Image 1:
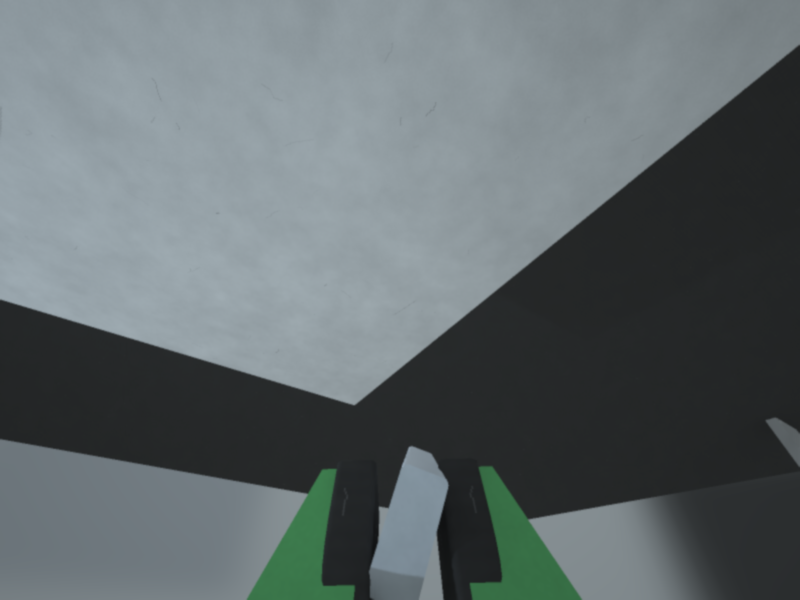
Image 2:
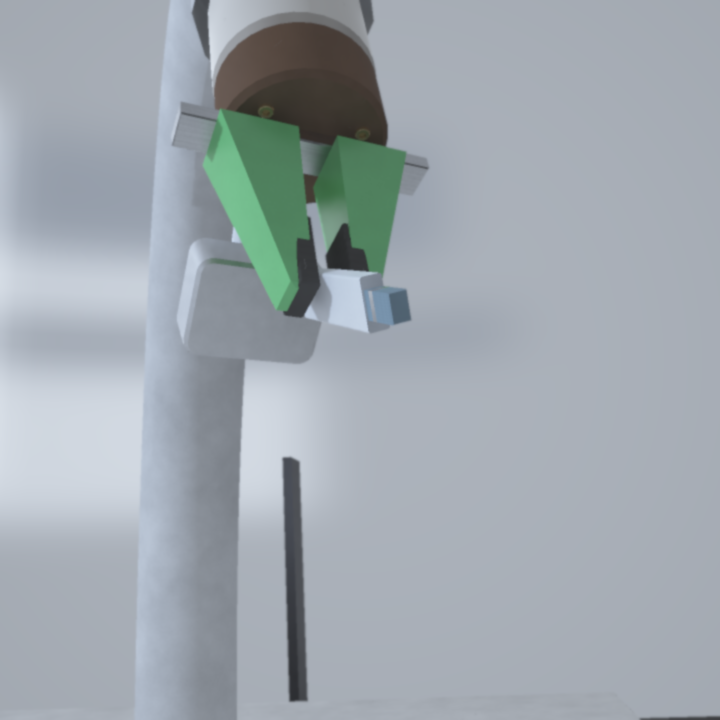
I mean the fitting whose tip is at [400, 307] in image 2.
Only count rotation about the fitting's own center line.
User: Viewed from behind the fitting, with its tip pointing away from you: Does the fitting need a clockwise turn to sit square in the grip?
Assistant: no
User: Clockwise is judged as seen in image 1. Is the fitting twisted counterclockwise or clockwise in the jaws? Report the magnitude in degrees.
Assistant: 20° clockwise
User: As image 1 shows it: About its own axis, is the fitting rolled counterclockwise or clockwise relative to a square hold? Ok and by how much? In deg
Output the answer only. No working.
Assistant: 20° clockwise
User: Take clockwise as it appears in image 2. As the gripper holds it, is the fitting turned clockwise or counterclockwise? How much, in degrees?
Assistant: 20° counterclockwise
